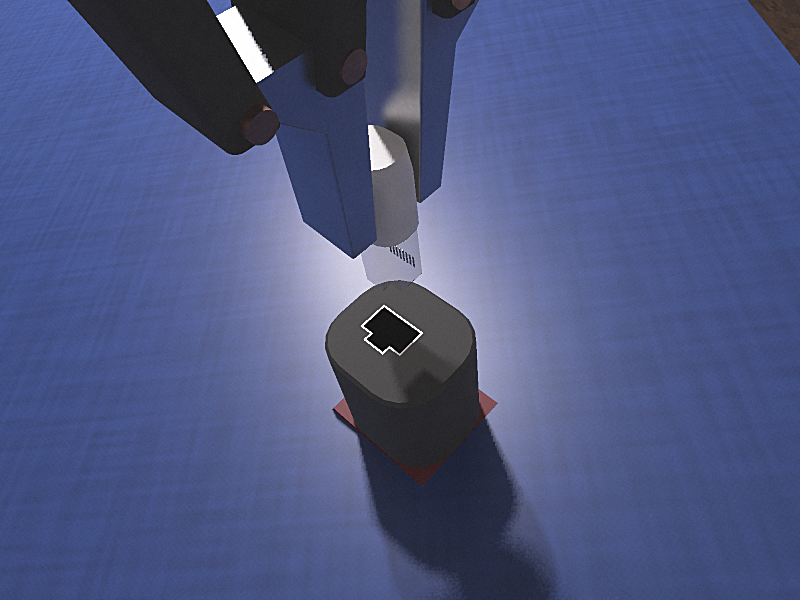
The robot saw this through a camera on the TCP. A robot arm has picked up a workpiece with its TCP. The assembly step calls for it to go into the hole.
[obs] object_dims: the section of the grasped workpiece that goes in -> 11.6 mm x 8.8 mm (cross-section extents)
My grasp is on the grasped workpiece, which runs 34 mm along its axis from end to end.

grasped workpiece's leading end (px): [392, 270]
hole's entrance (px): [391, 329]
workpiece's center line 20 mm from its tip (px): [381, 205]
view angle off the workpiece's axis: 40°
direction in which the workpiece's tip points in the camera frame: [0.10, 0.59, 0.80]
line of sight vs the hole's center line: 35°
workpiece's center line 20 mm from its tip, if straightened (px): [379, 205]
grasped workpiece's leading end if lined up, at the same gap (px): [381, 288]
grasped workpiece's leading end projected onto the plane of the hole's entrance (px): [401, 311]
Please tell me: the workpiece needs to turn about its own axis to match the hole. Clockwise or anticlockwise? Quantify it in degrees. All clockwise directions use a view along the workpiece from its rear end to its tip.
1° clockwise
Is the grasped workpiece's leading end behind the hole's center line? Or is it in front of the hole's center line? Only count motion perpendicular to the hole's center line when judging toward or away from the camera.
behind
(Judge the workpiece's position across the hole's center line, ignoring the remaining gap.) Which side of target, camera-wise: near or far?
Far.
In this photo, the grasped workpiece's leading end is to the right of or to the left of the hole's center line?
right
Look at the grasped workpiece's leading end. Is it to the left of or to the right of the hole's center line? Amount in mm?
3.2 mm right
